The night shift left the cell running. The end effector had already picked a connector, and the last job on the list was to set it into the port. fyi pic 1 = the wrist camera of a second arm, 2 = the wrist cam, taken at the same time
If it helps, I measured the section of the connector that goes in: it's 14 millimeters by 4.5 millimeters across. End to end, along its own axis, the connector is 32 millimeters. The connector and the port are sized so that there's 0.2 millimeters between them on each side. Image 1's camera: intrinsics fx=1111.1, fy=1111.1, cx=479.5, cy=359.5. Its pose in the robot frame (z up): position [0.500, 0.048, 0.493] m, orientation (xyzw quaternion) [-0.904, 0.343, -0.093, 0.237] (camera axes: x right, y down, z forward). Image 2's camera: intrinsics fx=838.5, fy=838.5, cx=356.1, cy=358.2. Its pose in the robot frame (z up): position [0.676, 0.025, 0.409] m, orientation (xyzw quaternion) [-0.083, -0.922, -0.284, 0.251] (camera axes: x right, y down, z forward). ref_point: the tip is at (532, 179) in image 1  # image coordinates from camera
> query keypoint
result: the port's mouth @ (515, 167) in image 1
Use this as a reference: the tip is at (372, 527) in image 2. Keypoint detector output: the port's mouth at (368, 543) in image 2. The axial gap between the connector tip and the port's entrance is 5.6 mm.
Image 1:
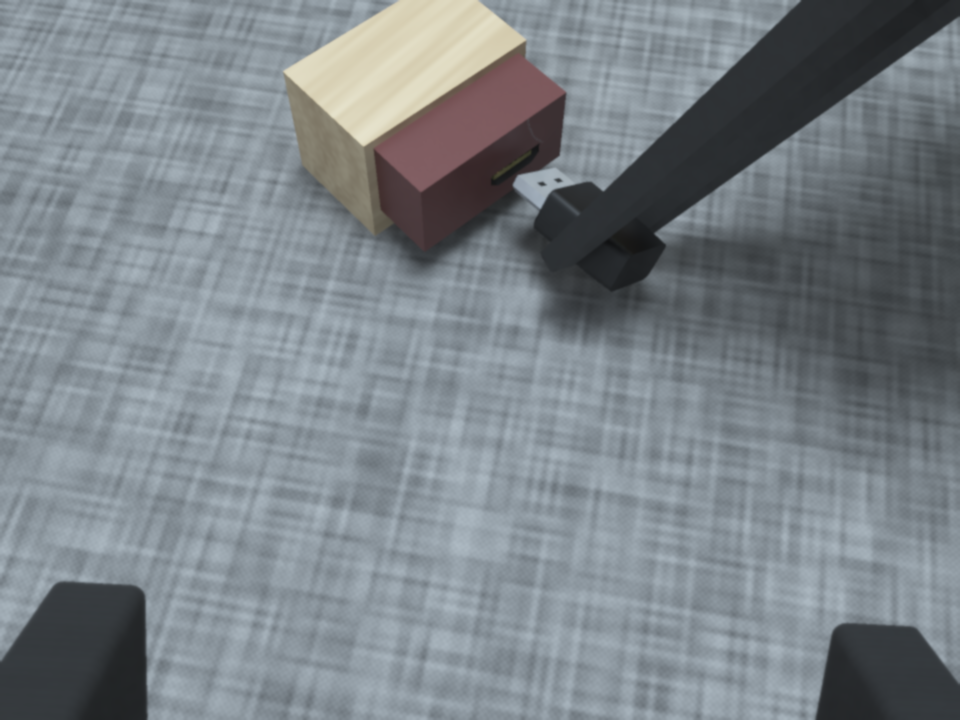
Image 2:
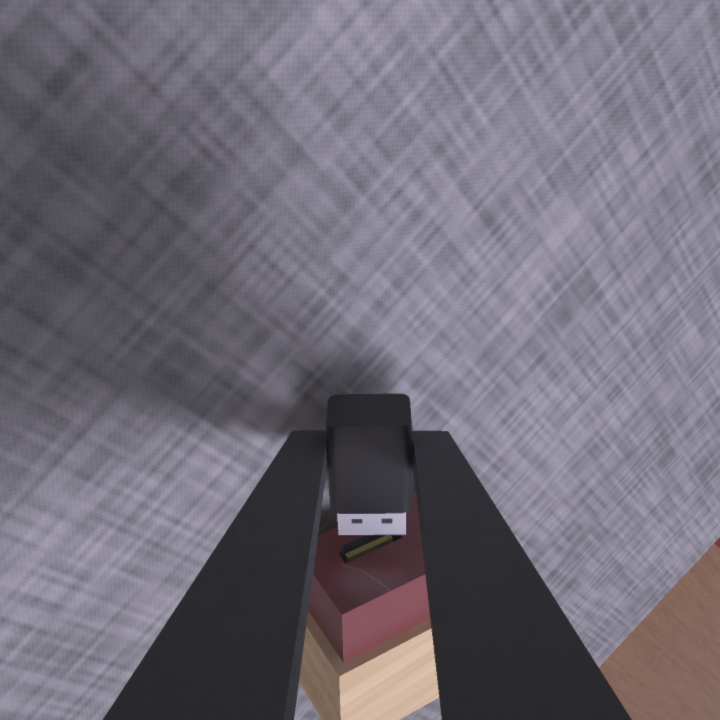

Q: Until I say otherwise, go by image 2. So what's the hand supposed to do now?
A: Twist the connector 31.6° anticlockwise, as seen from its rear end. Shift the connector 0.7 mm to the left and 0.9 mm further from the camera. Then guide it straight in.
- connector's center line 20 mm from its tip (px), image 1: (598, 234)
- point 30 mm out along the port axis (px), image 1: (611, 251)
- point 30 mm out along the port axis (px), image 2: (368, 434)
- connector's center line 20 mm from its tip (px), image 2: (370, 456)
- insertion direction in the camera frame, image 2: [0.01, 0.82, 0.57]
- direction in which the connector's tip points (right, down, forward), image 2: [0.03, 0.82, 0.58]
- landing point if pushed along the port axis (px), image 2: (372, 546)
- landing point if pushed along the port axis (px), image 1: (514, 164)

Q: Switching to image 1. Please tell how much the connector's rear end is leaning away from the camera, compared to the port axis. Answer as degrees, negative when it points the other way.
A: +0.7
